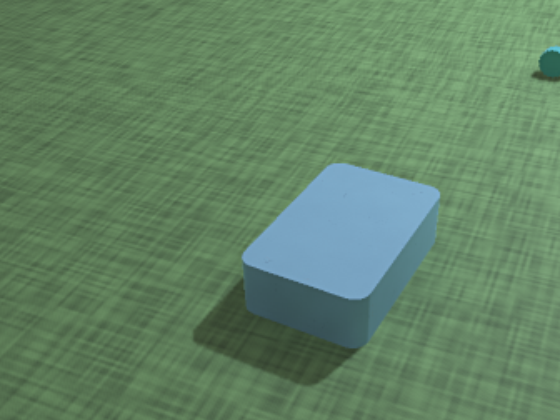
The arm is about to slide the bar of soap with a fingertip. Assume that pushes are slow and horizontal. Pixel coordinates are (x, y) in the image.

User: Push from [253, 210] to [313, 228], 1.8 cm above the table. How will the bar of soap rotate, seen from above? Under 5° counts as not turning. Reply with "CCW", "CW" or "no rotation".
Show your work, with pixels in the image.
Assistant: In the image, it goes mostly right.
The center of mass is at [345, 247]. Projected to the push's height, it's at [345, 238].
The push's line passes through the center of mass.
Pushing right, through the center of mass, slides it with almost no turn.
Answer: no rotation
